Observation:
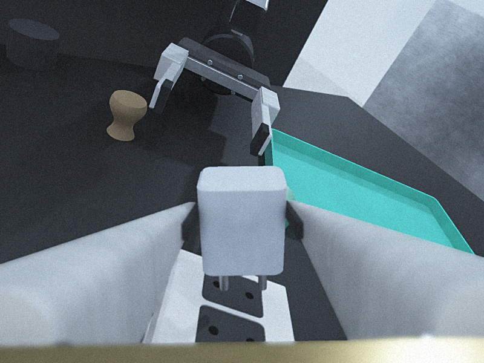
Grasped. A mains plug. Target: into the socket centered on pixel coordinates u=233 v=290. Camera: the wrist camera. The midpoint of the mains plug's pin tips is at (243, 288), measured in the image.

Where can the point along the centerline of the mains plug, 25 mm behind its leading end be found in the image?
(242, 246)
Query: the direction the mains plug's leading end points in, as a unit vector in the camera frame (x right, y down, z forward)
[0.01, 0.91, 0.41]
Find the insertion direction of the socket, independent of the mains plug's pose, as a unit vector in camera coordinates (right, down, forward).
[-0.41, 0.83, 0.38]
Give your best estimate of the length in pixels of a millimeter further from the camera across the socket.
1.2
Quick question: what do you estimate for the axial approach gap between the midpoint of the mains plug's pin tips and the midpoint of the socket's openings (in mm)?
13.4
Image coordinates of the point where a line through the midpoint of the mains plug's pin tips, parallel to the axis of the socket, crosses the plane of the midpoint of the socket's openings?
(232, 307)
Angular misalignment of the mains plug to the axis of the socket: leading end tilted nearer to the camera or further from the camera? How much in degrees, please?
8.9° further
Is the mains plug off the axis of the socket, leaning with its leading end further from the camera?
Yes
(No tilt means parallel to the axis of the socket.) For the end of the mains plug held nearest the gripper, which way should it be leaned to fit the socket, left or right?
right
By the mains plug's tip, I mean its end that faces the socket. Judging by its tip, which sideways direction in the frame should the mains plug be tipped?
Left
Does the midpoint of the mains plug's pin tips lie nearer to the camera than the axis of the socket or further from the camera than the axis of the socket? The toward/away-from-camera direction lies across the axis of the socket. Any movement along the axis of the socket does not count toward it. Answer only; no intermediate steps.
Nearer
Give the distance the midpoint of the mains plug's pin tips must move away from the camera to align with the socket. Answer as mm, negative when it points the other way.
12.4
